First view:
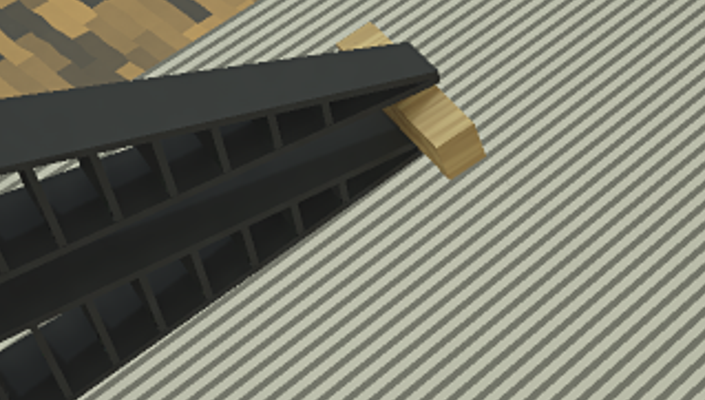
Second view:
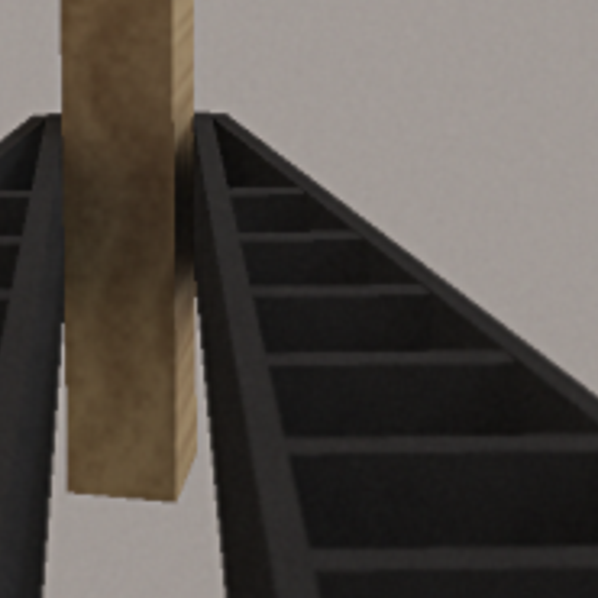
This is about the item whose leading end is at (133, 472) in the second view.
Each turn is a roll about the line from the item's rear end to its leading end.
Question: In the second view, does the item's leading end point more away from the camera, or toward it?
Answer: away

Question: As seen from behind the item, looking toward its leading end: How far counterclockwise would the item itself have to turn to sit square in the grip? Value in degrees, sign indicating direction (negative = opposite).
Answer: +12

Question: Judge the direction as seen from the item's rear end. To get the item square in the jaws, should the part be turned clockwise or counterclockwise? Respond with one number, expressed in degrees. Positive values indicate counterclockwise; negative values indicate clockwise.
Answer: +12

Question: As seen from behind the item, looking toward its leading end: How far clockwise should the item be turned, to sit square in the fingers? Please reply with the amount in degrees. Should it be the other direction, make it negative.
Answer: -12

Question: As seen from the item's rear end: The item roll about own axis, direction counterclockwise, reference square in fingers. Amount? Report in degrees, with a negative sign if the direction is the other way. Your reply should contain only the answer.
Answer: -12

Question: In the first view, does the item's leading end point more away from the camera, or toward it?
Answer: toward
